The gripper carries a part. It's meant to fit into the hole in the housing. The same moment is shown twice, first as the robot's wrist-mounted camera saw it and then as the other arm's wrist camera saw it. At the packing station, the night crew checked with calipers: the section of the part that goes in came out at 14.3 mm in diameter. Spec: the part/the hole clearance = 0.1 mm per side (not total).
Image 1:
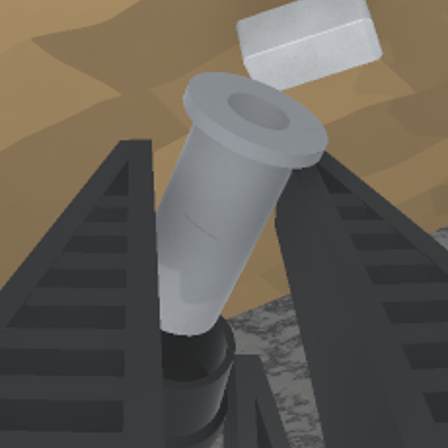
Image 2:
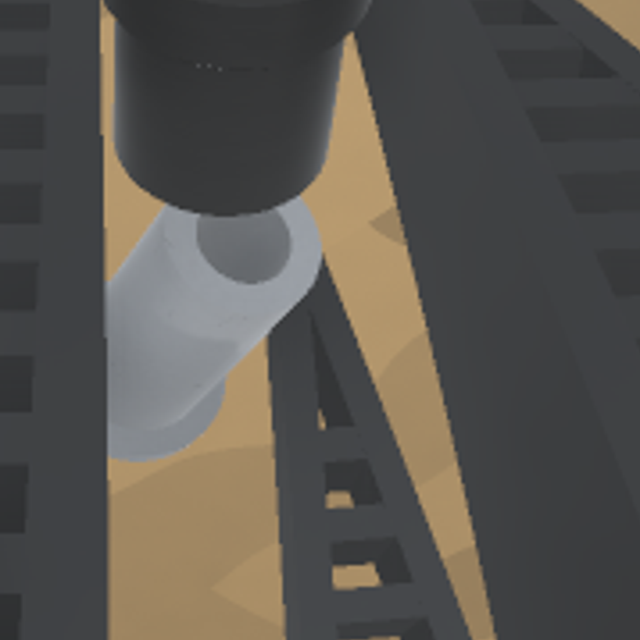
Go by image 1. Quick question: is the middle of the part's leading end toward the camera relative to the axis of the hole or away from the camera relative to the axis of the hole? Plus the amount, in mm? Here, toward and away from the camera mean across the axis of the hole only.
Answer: Toward, 1.3 mm

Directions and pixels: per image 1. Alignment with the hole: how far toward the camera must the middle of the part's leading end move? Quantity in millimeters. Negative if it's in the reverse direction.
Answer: -1.3

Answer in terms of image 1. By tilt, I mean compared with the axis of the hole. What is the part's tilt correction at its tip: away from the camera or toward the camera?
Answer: The tip needs 17° away from the camera.

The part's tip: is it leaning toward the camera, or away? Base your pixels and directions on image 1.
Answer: toward

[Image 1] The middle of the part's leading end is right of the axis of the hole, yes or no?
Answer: No

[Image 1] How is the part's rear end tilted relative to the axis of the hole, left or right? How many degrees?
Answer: Right, 13°
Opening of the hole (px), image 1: (180, 342)
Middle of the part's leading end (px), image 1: (171, 300)
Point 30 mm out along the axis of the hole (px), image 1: (204, 215)
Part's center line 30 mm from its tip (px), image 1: (251, 128)
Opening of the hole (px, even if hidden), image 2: (221, 134)
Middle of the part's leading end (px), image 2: (244, 237)
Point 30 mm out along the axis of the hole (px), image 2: (199, 353)
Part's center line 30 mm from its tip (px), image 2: (137, 363)
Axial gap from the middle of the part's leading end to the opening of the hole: 12.0 mm
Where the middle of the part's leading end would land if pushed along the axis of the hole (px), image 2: (255, 141)
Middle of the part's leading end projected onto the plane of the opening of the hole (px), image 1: (163, 345)
